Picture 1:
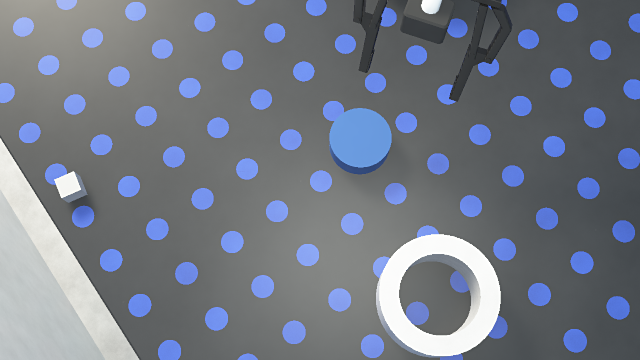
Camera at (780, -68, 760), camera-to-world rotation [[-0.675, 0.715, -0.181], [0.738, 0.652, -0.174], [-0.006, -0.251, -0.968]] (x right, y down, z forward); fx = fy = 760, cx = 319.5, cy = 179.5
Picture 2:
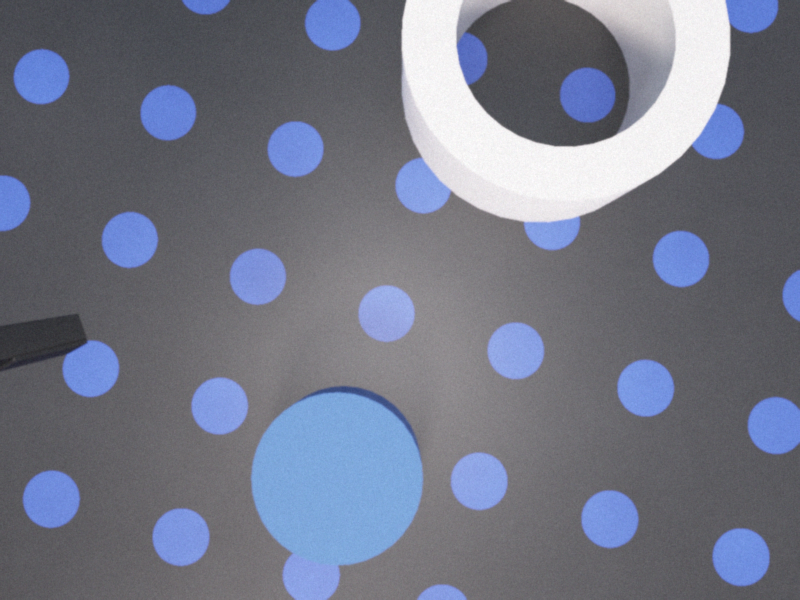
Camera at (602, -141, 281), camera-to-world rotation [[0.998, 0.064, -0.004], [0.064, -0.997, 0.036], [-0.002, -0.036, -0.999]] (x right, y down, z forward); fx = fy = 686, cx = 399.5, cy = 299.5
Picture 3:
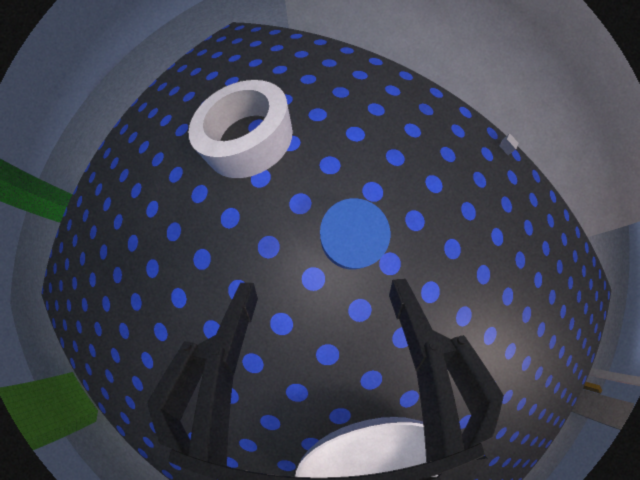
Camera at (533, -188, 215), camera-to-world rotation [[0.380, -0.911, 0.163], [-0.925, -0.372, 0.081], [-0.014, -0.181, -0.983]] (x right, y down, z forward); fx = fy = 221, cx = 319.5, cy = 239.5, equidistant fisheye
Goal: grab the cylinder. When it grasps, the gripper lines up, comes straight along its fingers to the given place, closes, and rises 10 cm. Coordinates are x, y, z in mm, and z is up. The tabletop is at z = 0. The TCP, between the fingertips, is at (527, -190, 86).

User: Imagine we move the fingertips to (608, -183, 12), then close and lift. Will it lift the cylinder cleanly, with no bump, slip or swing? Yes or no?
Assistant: Yes
